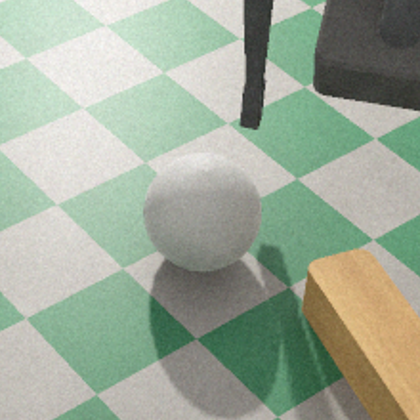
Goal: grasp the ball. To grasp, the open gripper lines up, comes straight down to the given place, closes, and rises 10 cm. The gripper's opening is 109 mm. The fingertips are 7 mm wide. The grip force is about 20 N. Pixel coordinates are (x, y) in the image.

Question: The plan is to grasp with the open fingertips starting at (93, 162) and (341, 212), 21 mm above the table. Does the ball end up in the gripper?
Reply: No
